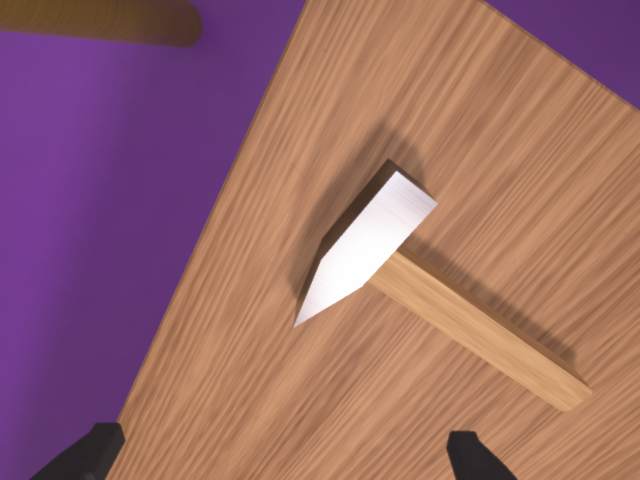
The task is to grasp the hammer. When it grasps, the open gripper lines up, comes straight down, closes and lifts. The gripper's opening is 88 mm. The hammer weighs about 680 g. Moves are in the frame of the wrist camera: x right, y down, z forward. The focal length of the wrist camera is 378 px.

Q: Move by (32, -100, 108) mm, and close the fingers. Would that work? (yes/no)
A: no

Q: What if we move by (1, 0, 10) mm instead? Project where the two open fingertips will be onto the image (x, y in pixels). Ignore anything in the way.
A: (144, 413) and (440, 420)

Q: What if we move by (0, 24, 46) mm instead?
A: (184, 433) and (407, 439)
